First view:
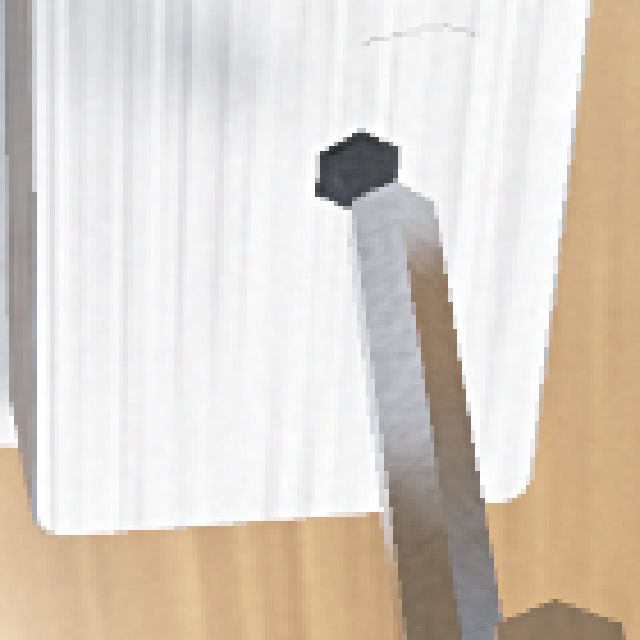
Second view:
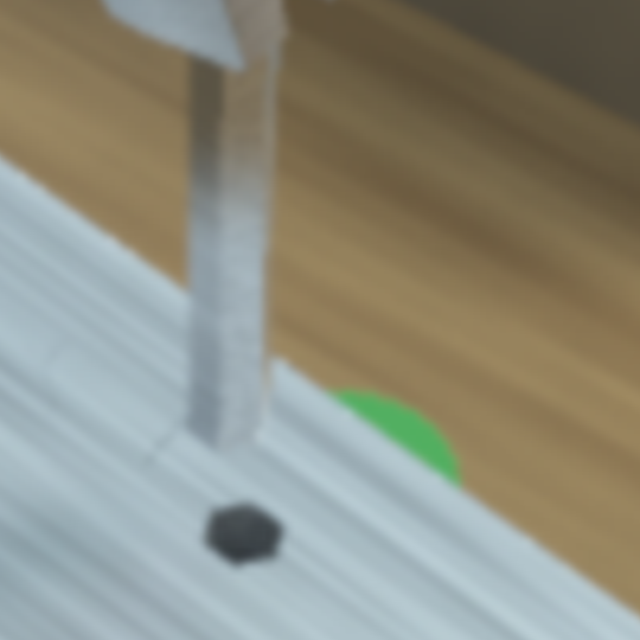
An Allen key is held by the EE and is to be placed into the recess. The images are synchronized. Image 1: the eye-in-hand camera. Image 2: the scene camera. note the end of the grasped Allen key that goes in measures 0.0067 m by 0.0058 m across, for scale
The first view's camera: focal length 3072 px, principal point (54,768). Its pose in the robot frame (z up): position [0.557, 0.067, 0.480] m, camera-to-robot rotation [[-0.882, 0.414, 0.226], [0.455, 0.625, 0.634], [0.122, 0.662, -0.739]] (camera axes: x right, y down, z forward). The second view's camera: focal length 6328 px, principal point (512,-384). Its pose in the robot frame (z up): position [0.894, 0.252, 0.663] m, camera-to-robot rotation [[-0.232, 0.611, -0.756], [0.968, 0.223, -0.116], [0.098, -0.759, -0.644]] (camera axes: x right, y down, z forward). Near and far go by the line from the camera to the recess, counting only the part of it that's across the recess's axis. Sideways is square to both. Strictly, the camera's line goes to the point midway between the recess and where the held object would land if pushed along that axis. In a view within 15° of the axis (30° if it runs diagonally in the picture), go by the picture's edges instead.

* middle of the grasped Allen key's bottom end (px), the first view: (390,218)
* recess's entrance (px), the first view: (357,171)
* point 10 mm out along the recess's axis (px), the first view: (385,246)
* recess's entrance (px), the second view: (243,533)
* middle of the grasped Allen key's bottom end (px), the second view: (228,423)
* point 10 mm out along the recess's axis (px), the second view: (252,447)
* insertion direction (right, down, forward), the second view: [-0.10, 0.76, 0.64]
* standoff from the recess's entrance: 10.6 mm
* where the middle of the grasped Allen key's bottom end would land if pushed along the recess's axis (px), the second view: (219,515)
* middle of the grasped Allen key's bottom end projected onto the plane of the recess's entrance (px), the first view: (360,140)
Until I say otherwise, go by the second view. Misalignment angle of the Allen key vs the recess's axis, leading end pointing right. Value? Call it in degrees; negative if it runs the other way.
3.0
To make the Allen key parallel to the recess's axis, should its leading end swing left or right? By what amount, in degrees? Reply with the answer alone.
3.0° left
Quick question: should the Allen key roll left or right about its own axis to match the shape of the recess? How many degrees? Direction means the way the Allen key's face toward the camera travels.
0.0°
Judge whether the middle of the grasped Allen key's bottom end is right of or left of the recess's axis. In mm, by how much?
2.0 mm left
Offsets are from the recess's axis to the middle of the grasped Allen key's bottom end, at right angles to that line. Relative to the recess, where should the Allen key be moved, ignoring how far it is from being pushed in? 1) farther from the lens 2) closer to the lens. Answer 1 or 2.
2
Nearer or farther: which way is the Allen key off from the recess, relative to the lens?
Farther
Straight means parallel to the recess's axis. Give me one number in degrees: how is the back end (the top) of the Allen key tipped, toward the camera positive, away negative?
+6.5°
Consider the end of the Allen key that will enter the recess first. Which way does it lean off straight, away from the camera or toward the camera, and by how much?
Away from the camera, 6.5°
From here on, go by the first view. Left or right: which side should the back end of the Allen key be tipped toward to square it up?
Right
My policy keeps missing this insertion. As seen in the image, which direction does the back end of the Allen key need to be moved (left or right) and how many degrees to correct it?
Right, 7.1 degrees
